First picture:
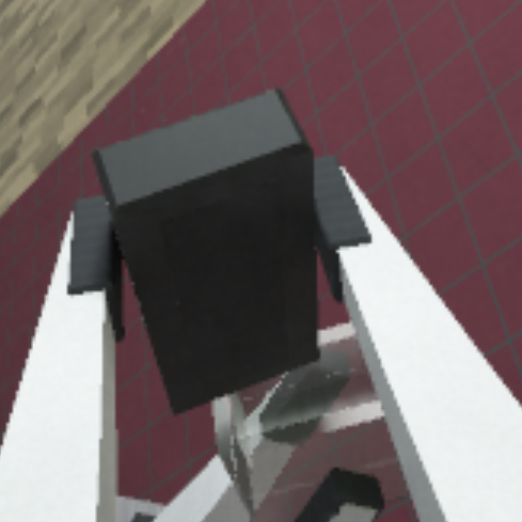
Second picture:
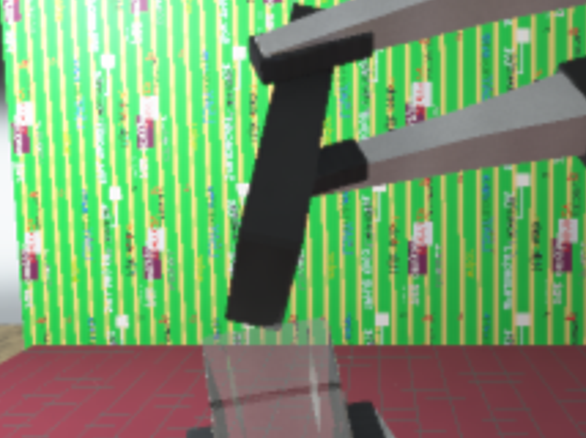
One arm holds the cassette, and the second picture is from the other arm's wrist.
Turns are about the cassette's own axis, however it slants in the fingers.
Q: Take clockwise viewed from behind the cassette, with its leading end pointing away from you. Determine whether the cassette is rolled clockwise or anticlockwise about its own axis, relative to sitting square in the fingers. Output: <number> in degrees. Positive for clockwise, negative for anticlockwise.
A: -11
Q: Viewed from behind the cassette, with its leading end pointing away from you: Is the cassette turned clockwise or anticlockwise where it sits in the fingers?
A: Anticlockwise
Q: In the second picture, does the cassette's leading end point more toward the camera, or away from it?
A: Toward
